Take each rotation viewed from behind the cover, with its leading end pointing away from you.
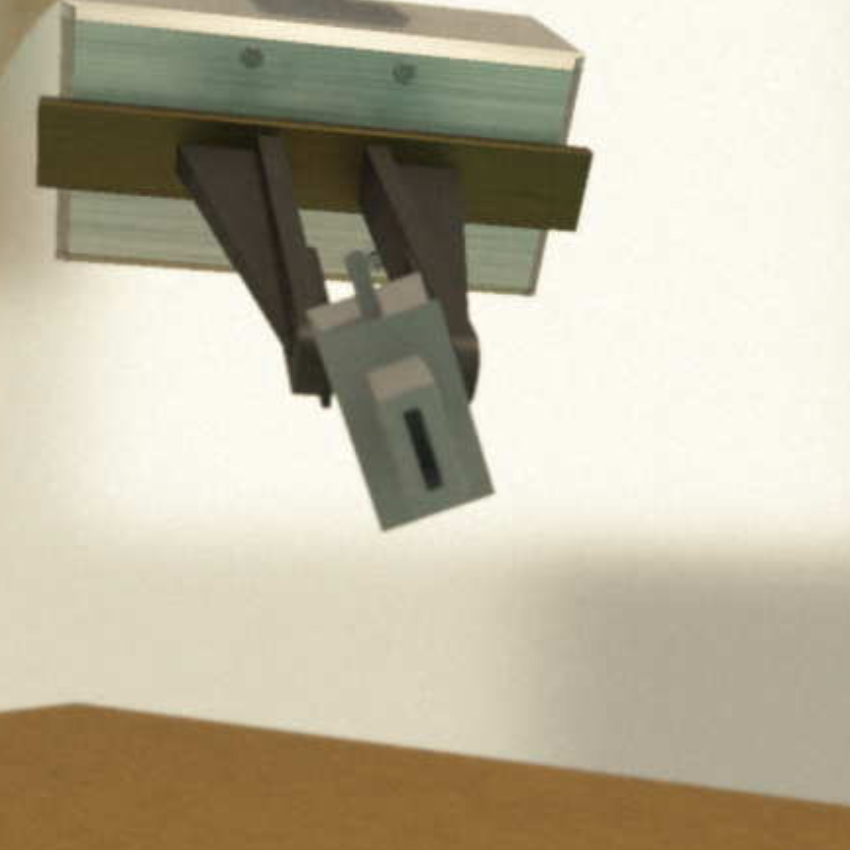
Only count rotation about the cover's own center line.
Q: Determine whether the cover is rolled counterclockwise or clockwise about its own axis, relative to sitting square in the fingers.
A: Clockwise
